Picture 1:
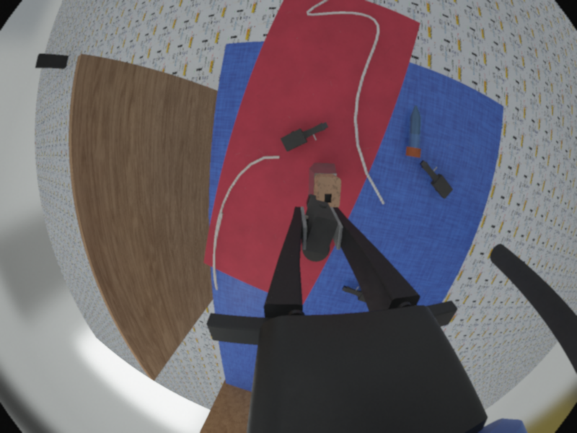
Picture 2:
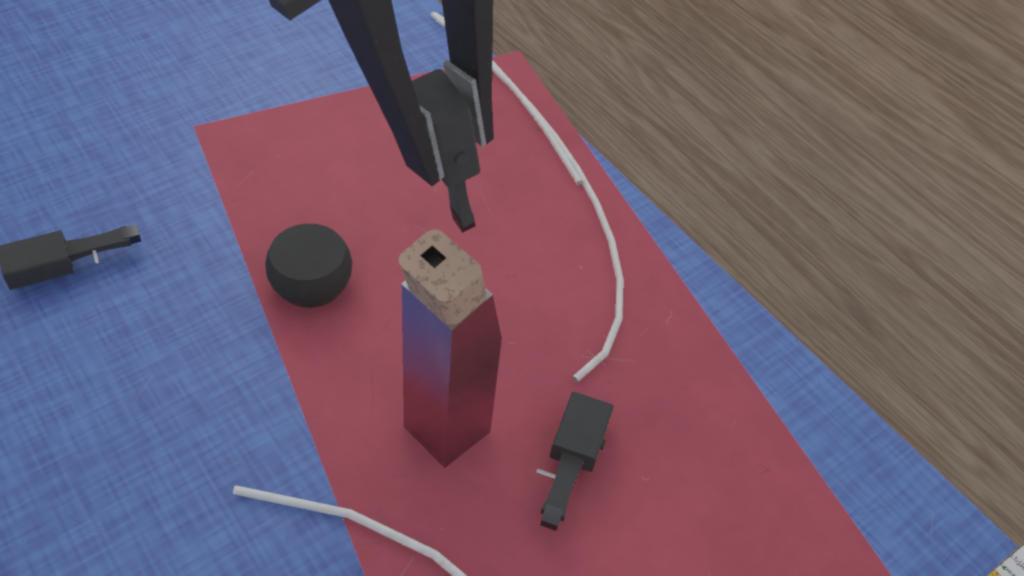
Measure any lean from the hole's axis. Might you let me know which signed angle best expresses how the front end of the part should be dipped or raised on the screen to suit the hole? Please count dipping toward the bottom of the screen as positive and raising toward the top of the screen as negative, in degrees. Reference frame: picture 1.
+3°

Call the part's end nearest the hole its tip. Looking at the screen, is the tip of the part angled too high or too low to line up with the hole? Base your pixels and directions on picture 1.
Too high

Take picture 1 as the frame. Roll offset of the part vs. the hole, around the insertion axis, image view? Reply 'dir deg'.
cw 14

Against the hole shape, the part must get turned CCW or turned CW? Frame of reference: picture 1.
CCW

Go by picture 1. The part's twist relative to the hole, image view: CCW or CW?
CW

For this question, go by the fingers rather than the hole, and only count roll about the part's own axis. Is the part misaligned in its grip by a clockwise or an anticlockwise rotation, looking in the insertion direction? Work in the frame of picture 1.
Clockwise

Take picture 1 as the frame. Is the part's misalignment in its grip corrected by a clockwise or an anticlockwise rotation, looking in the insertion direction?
Anticlockwise

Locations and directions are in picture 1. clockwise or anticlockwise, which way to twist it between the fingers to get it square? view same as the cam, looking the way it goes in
anticlockwise

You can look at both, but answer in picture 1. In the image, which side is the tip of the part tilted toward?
Right

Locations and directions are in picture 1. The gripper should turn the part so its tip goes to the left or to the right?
So the tip goes to the left.

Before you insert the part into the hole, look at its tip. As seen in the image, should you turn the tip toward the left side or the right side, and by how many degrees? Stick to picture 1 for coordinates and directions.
The left side, 2 degrees

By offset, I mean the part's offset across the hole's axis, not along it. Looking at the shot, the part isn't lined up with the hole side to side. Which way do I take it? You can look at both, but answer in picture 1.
Right

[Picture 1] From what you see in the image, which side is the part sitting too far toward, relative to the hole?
The left

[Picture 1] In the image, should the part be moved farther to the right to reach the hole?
Yes

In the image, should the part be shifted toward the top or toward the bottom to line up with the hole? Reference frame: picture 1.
Toward the bottom
